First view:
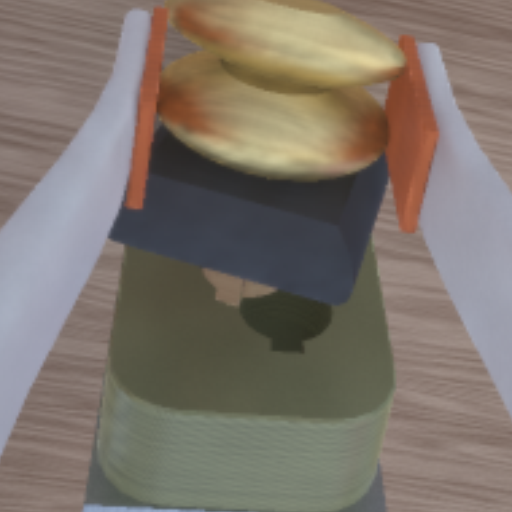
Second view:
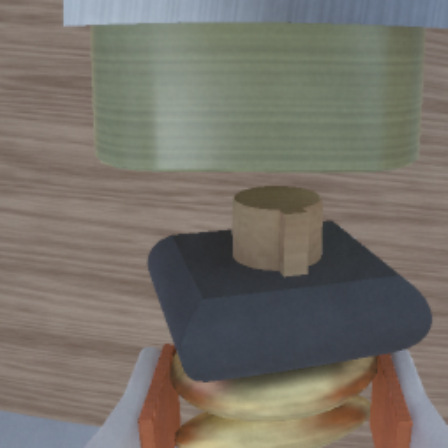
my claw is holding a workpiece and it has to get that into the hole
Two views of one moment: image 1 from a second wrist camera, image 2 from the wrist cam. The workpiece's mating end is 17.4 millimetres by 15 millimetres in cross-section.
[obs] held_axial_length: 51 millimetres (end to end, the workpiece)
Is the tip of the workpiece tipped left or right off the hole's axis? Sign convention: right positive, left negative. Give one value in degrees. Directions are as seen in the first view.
0.0
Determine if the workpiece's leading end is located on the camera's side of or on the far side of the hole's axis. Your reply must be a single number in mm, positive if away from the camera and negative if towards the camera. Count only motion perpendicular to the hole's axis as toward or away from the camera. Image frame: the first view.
-3.6
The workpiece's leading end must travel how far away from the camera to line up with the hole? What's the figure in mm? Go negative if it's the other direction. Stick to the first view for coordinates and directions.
3.6
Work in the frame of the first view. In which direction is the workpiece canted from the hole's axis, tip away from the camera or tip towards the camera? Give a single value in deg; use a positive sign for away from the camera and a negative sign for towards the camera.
0.0
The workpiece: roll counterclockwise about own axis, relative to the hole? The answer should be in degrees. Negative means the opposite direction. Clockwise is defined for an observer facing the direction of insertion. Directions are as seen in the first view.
-17.3
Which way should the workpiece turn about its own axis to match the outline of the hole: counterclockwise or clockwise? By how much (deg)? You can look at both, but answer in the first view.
17.3 degrees counterclockwise
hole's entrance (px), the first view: (285, 307)
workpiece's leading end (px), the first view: (244, 268)
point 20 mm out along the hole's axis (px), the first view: (303, 213)
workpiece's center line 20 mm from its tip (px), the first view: (261, 169)
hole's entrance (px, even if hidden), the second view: (225, 136)
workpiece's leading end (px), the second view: (277, 197)
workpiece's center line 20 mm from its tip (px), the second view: (276, 307)
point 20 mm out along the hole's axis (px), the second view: (227, 251)
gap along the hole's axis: 9.6 mm
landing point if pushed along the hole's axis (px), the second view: (278, 139)
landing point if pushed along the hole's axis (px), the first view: (236, 313)
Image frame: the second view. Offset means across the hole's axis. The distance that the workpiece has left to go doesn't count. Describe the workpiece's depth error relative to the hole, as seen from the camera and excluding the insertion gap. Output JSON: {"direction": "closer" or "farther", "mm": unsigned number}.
{"direction": "closer", "mm": 2.8}
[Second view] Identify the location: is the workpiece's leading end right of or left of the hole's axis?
right
